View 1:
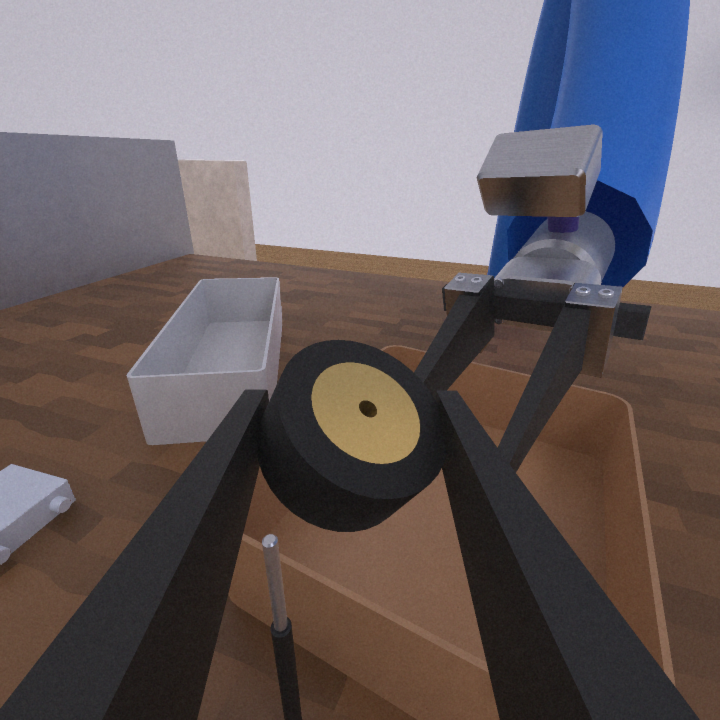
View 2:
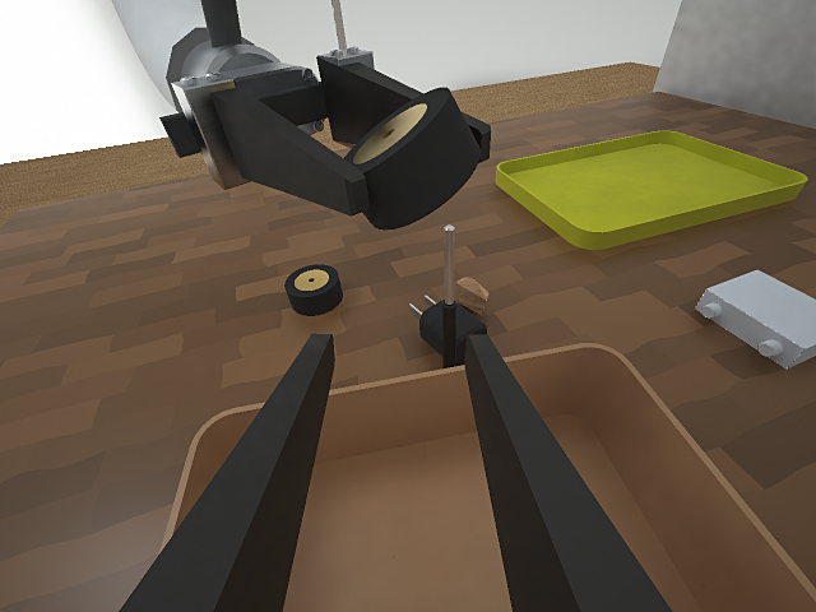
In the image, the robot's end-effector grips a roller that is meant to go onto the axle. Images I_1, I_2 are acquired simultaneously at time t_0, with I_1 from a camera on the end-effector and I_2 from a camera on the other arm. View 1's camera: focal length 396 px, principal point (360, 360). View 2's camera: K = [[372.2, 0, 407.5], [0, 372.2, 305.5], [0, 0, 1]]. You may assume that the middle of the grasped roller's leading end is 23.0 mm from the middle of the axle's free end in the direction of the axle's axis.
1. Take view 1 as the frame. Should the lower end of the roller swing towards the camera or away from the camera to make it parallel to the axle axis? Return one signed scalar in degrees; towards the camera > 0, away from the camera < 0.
23
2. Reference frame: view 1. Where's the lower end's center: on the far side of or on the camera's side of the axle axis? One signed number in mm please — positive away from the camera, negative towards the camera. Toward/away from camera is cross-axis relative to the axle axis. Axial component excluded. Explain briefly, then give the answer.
View 1: lower end at (336, 450), axle at (269, 539)
View 2: lower end at (423, 186), axle at (449, 226)
Let g be the gap along the axis, d the offset away from view 1's camera, and s the offset to the right in view 1
s ≈ 17.5 mm
In view 1 it looks 15.6 mm out along the axis: 0.63 g + 0.77 d - 0.1 s = 15.6
In view 2 it looks 12.0 mm out along the axis: 0.87 g - 0.3 d - 0.4 s = 12.0
Solving: g = 23.1 mm, d = 3.6 mm
Answer: 3.6
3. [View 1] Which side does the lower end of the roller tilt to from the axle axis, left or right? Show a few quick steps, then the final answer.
Lower end at (336, 450)
10 mm back along its center line: (352, 428)
If it were straight, that would be at (335, 415)
The difference has a component of 14.7 px right
At about 4.45 px/mm, that's 14.7 / 4.45 = 3.3 mm
Its rear end leans asin(3.3 / 10) = 19° that way, so its lower end points left
Answer: Left
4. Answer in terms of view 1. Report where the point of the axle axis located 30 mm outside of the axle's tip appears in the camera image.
(257, 444)
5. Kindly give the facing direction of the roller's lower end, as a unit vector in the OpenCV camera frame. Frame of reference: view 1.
[-0.40, 0.63, 0.66]
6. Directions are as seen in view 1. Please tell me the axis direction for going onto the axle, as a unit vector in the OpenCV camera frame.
[-0.02, 0.89, 0.46]
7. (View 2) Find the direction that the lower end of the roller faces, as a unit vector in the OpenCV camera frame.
[0.55, 0.62, 0.55]
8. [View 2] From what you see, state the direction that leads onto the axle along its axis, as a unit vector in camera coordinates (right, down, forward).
[0.07, 0.75, 0.66]
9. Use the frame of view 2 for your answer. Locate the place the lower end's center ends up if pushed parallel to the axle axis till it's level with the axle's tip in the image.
(426, 251)
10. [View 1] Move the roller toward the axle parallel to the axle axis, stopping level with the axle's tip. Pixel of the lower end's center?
(337, 518)
